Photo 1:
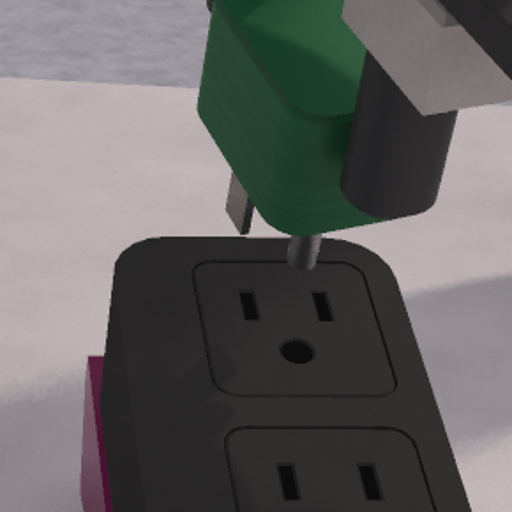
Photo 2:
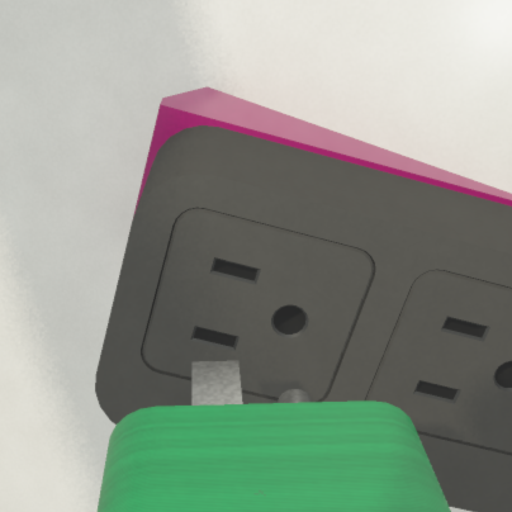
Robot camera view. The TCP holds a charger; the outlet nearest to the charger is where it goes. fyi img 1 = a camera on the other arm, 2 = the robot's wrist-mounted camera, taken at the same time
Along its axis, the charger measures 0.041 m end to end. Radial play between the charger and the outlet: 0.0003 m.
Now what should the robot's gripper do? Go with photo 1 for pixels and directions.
Swing the charger's back end 2 degrees away from the viewer, pivoting on its tip. Roll it 15 degrees clockwise, as seen from its back end. Move the charger 3.6 mm to the right and 1.2 mm away from the viewer. Then slide it straight in.
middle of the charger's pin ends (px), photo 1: (285, 237)
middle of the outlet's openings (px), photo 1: (291, 326)
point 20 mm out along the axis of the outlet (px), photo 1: (308, 236)
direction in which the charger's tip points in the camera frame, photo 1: [-0.05, 0.79, 0.62]
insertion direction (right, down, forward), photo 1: [-0.04, 0.81, 0.58]
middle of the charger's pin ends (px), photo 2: (252, 402)
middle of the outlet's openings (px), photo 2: (255, 313)
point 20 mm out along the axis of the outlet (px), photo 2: (258, 380)
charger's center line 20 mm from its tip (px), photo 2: (263, 501)
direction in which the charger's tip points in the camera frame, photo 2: [-0.04, -0.40, 0.91]
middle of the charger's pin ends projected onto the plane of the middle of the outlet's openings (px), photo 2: (249, 333)
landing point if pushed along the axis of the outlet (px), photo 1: (268, 326)
